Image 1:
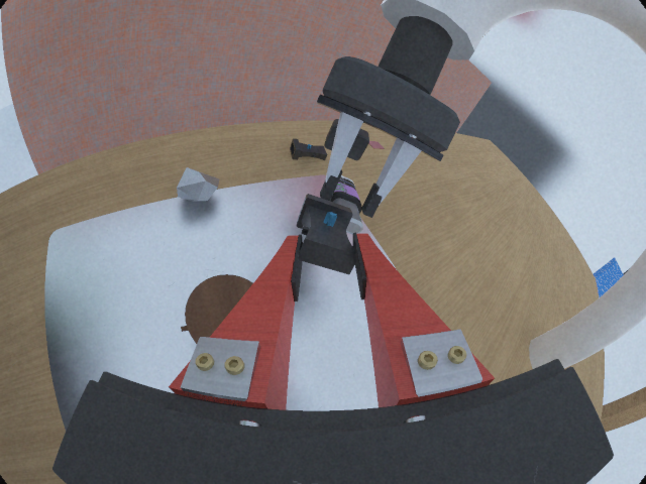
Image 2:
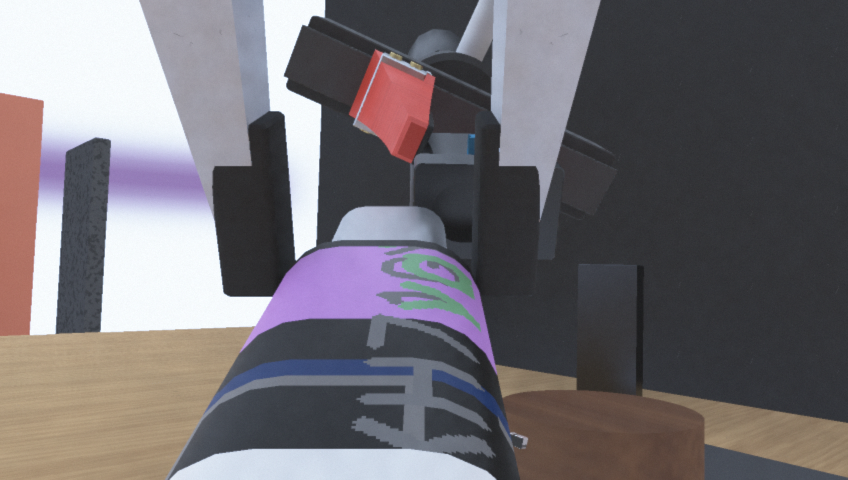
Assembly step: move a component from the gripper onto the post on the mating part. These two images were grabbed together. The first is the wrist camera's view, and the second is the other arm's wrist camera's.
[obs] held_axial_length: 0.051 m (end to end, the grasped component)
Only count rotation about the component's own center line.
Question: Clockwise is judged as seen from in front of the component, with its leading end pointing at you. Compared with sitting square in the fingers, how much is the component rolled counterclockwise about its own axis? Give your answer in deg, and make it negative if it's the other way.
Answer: 23
